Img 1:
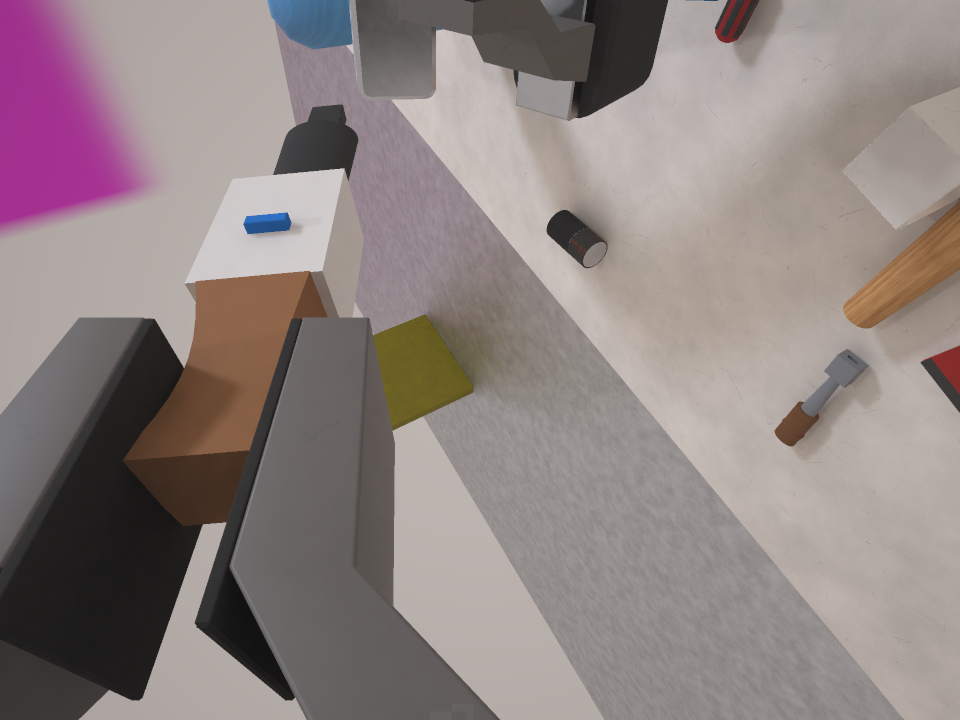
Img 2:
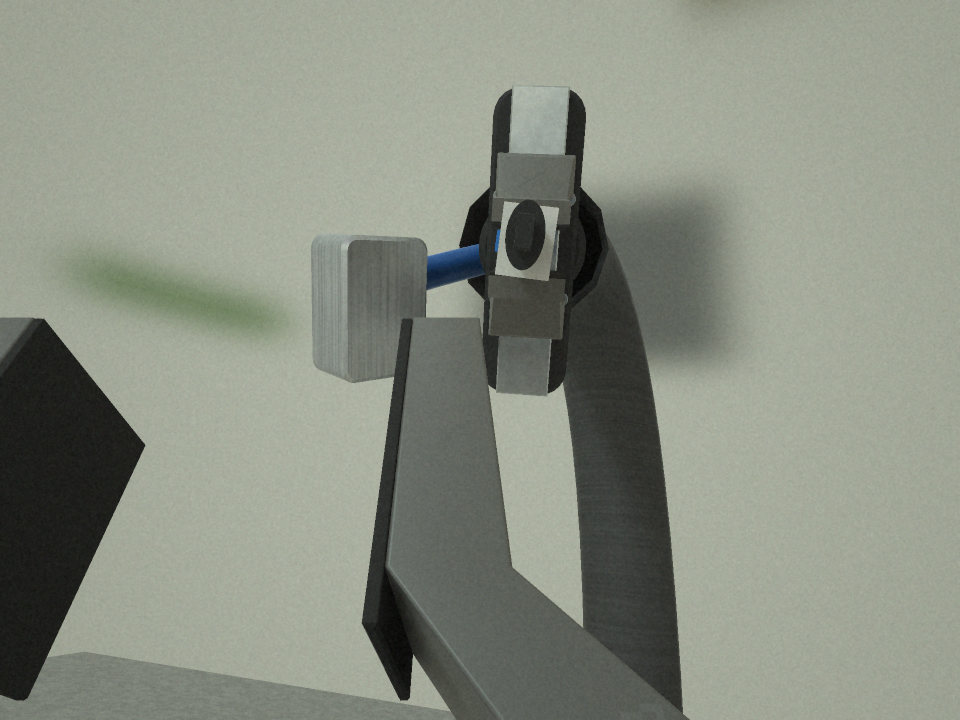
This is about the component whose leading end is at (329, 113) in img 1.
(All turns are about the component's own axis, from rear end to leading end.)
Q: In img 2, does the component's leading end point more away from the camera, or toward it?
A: toward
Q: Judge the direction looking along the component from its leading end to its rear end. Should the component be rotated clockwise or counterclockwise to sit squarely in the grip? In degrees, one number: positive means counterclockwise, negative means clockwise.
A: +4
